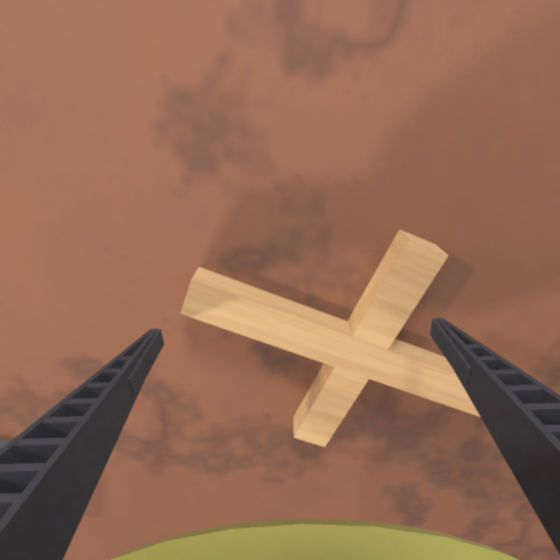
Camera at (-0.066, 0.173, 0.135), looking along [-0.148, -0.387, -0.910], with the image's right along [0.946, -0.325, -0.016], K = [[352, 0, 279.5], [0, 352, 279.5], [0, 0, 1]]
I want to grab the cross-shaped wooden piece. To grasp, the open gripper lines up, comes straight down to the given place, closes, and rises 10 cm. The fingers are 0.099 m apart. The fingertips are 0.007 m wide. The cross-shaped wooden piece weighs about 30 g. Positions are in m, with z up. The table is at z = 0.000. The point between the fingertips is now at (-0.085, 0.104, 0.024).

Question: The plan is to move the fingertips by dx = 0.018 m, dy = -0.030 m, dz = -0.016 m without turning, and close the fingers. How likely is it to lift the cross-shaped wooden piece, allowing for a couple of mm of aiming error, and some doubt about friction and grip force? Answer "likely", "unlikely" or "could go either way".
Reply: likely

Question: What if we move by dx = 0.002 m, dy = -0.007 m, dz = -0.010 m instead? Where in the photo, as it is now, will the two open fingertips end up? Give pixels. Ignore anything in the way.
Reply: (183, 333) and (429, 324)

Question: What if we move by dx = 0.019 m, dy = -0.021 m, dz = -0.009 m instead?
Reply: (233, 353) and (477, 345)
